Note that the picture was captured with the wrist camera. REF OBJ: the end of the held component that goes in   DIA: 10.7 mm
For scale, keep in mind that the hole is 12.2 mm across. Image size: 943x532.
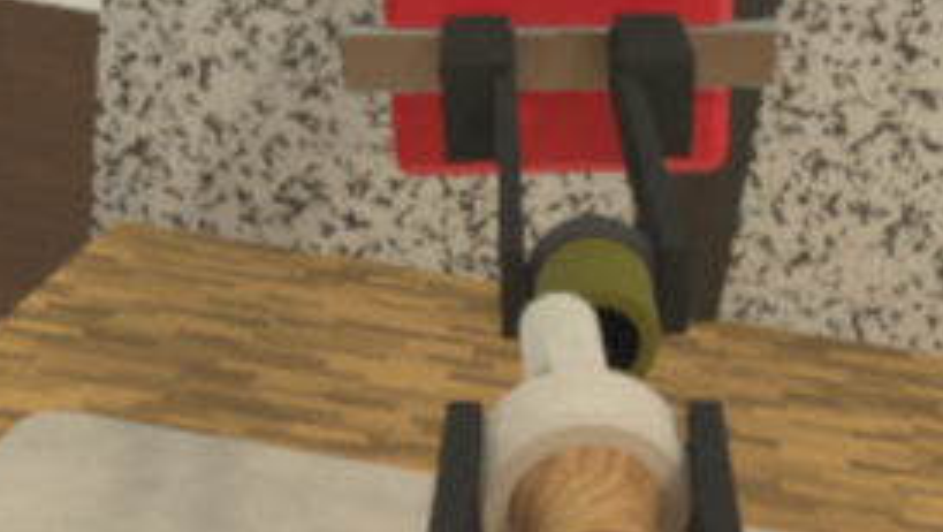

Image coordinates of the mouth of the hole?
(599, 344)
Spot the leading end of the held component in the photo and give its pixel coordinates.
(558, 326)
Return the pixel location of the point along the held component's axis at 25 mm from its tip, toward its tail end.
(571, 415)
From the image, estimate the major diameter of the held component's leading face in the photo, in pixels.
73
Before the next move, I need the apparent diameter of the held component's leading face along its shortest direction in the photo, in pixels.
65
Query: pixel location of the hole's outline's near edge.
(596, 305)
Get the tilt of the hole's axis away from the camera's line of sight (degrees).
27
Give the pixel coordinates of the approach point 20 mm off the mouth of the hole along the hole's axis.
(606, 414)
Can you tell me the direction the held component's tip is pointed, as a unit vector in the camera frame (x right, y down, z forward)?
[-0.10, -0.50, 0.86]
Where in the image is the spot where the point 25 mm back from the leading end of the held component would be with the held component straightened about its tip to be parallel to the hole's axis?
(562, 415)
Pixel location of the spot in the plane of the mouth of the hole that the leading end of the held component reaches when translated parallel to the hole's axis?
(557, 320)
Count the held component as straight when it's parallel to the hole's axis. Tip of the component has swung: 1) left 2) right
1
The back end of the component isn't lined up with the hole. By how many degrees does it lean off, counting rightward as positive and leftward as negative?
+3°
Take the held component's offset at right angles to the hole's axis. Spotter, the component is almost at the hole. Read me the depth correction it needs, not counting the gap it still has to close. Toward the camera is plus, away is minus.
-4.2 mm
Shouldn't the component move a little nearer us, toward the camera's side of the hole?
No
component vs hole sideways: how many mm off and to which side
5.5 mm, left
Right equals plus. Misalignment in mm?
-5.5 mm
